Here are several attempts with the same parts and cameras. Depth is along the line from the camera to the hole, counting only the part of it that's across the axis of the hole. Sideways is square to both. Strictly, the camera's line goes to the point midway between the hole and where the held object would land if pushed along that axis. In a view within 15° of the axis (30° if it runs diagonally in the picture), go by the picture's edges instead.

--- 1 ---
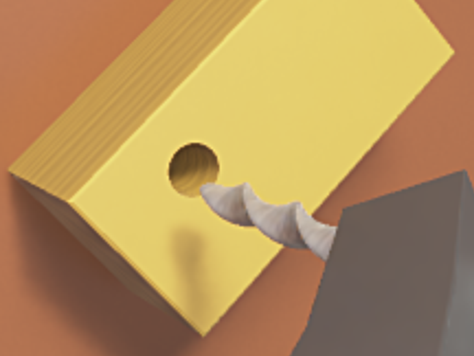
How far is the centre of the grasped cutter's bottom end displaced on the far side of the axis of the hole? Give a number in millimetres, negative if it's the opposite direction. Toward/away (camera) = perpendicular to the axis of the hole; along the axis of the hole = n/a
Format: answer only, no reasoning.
-2
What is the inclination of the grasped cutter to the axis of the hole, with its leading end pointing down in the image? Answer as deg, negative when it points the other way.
0
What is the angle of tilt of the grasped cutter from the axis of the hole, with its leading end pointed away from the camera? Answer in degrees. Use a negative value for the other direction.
0
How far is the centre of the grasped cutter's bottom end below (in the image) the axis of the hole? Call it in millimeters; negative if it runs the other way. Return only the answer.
2
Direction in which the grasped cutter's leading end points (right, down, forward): [-0.50, -0.09, 0.86]

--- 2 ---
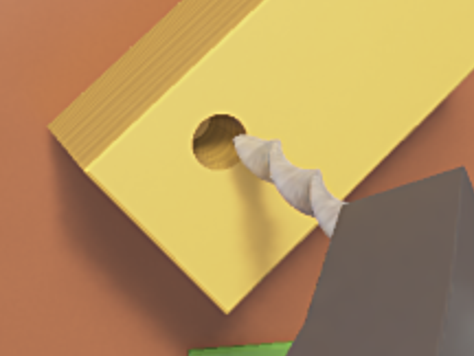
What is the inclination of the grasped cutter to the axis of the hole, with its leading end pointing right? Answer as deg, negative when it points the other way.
-2
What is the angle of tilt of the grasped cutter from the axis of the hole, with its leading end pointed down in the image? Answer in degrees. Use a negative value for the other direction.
-3
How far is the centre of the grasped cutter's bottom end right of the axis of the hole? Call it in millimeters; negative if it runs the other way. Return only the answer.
3
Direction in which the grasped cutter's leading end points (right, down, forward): [-0.40, -0.22, 0.89]

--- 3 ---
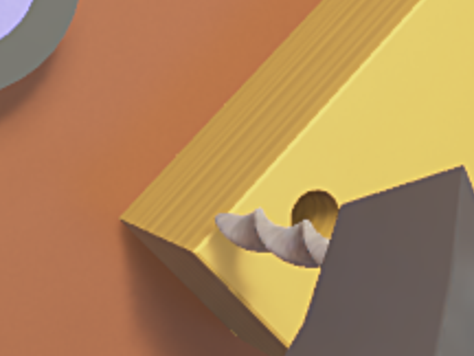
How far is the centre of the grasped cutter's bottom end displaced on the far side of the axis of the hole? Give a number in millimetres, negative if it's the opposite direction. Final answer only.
-12
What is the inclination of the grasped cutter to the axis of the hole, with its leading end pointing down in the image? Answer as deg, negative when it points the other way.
2
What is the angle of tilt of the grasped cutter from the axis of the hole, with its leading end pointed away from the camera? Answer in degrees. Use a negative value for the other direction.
2
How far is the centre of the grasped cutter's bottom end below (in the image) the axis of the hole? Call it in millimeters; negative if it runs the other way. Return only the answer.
4
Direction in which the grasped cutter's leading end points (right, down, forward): [-0.47, -0.02, 0.89]

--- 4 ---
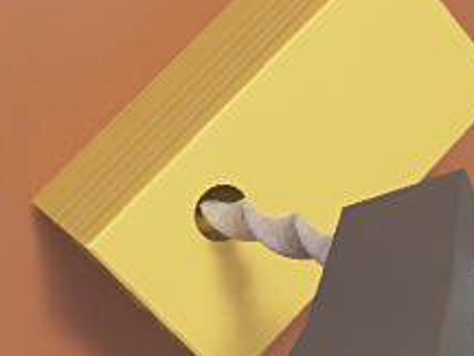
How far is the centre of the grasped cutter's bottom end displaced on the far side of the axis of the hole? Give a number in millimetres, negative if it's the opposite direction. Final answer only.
-1
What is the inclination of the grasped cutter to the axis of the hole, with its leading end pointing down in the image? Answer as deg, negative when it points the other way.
5
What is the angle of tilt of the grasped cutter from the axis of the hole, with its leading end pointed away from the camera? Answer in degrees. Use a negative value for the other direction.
-1
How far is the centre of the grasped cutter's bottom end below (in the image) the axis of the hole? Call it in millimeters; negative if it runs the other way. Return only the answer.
0
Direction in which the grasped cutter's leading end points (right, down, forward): [-0.50, -0.05, 0.86]

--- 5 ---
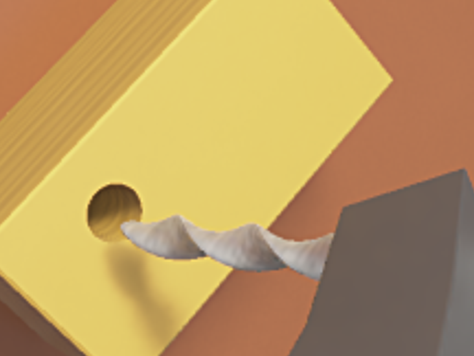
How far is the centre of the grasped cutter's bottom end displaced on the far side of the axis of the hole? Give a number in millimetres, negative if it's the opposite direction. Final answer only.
1
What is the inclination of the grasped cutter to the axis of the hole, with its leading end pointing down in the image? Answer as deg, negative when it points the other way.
8
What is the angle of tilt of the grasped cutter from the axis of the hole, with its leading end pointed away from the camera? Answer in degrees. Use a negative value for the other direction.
-9
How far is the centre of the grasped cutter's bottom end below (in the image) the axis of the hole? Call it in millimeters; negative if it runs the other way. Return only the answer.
1
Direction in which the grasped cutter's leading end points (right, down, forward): [-0.71, 0.00, 0.70]

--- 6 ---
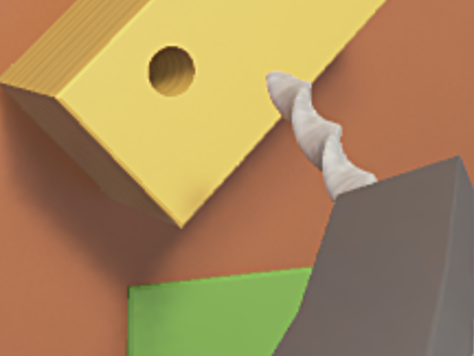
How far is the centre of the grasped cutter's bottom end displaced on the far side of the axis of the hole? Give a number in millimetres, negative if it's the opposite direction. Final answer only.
2
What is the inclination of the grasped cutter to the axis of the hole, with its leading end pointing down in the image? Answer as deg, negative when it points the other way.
-19
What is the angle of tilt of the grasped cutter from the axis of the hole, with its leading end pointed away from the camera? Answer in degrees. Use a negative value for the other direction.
10
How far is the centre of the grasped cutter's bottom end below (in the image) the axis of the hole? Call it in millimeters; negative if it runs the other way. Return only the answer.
-1
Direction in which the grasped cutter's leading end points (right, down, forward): [-0.29, -0.37, 0.88]

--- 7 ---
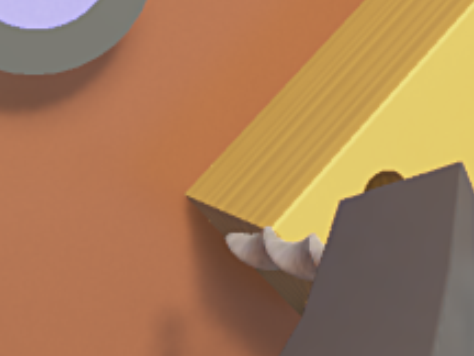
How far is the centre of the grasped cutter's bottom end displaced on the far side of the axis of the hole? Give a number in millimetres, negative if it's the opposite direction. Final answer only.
-17
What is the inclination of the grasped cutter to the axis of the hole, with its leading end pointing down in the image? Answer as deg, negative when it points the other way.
5
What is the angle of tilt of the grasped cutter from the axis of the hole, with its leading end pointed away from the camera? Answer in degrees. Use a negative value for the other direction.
6
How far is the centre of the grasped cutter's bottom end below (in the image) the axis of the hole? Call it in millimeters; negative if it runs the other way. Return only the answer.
12
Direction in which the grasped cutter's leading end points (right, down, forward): [-0.44, 0.03, 0.90]

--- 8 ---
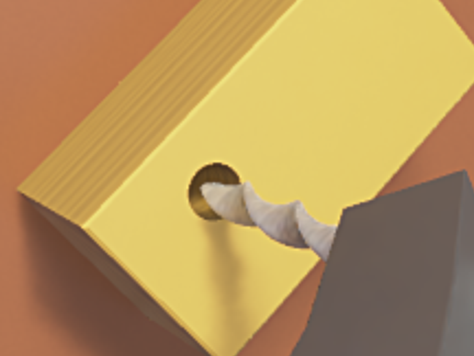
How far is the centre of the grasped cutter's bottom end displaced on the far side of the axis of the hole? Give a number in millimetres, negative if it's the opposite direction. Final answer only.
0
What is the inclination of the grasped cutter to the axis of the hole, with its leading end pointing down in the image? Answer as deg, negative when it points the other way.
0
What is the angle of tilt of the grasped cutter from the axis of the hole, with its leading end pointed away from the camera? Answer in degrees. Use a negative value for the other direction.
0
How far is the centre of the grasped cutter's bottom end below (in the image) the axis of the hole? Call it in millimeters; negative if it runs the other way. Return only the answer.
0
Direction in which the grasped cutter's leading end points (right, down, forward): [-0.50, -0.10, 0.86]
